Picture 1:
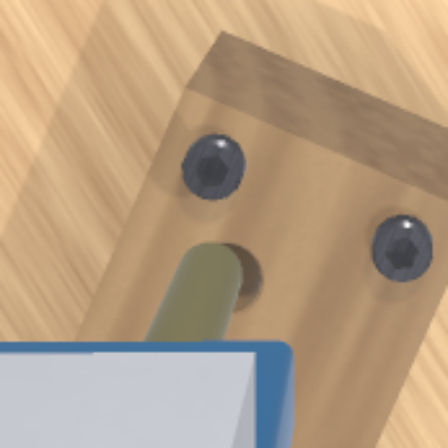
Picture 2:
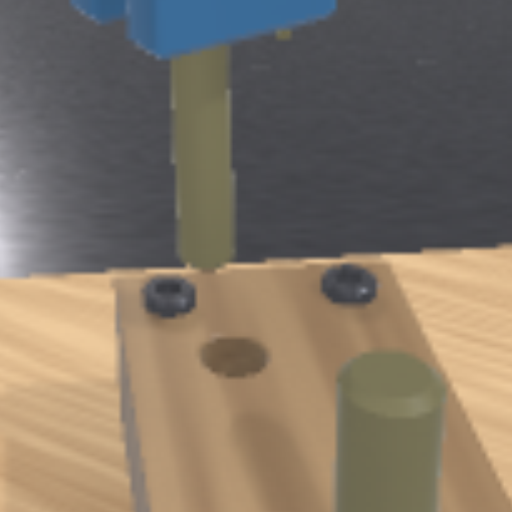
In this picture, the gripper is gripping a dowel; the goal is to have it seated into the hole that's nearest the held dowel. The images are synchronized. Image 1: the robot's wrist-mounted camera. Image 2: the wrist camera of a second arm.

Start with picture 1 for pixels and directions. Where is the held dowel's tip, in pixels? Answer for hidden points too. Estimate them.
(211, 271)

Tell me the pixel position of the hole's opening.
(224, 280)

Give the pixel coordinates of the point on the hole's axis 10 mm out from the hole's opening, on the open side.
(204, 341)

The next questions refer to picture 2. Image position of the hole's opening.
(233, 354)

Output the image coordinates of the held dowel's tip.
(206, 259)

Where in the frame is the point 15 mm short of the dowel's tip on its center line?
(201, 127)

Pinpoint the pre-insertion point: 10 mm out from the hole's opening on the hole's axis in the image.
(232, 271)

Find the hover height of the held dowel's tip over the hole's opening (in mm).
8.3 mm

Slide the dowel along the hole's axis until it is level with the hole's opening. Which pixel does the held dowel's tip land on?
(208, 327)

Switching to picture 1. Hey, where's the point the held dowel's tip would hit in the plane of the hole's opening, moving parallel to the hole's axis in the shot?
(227, 226)

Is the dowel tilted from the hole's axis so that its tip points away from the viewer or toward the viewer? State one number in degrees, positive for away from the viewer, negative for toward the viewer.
2

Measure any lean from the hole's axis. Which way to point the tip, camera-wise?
Toward the camera.

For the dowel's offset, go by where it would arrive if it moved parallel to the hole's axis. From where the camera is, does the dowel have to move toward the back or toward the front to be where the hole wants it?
back

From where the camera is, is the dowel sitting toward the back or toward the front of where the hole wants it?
front
